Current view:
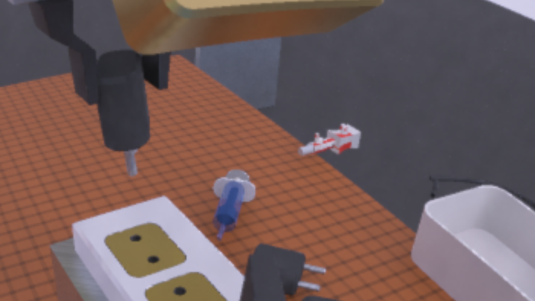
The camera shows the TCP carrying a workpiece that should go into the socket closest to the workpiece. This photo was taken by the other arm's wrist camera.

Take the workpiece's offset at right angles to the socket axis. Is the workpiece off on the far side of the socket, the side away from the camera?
Yes
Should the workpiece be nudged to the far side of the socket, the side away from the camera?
No
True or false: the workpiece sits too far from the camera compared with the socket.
True
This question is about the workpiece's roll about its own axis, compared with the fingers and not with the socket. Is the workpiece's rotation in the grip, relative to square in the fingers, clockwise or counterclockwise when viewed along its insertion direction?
Clockwise
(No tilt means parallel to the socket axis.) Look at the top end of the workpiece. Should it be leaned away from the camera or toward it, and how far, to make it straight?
Away from the camera, 2 degrees
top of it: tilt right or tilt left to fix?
right
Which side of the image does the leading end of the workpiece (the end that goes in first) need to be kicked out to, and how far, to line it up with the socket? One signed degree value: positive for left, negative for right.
6°
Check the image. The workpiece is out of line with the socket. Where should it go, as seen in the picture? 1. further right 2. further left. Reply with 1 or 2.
1
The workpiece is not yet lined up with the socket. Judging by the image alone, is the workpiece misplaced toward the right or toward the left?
Toward the left
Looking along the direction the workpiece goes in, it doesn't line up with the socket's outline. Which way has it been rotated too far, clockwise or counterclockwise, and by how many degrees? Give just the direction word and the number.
clockwise 26
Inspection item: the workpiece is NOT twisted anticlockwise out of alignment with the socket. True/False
True
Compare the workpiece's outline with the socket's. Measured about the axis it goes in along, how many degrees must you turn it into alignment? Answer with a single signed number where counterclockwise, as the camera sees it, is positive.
+26 degrees
